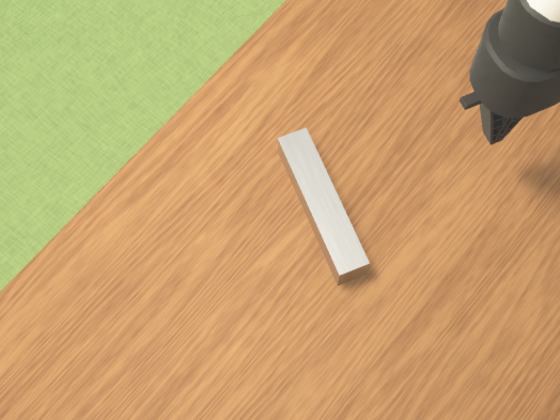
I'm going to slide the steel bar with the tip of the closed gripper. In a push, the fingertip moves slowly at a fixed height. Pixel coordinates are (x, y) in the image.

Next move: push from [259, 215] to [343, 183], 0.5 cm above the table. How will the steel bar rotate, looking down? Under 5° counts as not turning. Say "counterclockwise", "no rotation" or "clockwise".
clockwise
